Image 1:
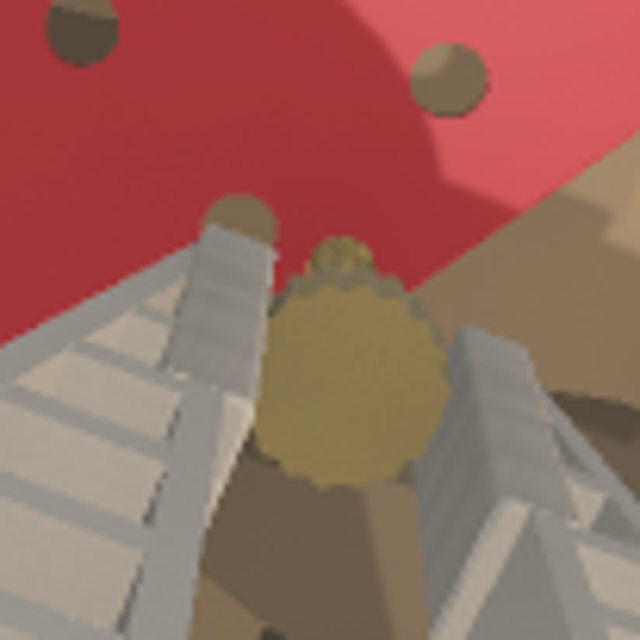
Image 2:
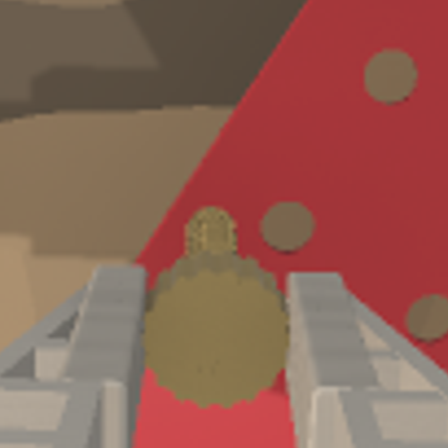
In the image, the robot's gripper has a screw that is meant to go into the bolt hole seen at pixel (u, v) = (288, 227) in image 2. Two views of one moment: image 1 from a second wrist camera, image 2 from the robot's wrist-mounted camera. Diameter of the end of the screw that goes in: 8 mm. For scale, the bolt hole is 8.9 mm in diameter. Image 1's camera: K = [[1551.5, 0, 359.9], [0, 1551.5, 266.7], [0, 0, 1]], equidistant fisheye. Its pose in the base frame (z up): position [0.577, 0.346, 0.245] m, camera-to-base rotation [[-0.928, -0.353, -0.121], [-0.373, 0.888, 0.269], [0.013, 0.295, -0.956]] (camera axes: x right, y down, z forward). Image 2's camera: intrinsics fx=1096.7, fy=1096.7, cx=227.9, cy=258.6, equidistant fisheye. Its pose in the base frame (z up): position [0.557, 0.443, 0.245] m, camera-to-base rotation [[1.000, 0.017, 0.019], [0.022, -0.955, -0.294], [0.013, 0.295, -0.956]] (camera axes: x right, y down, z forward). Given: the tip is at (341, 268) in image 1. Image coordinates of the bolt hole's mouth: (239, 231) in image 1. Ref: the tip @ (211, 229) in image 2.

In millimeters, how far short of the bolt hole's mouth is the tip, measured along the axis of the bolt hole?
Unclear from this far: roughly 0 to 10 mm. A closer look would help.
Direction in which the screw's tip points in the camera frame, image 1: [-0.02, -0.24, 0.97]
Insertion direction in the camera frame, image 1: [-0.01, -0.29, 0.96]
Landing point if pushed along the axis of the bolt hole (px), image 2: (211, 228)
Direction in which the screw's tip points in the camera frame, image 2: [-0.03, -0.34, 0.94]
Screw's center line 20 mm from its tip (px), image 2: (213, 272)
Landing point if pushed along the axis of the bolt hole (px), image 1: (341, 267)
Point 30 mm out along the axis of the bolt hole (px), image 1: (220, 315)
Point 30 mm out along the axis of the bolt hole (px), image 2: (302, 286)

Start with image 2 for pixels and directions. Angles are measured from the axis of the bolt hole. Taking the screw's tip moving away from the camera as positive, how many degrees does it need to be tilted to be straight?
3°

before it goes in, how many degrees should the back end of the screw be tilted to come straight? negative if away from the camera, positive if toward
+3°
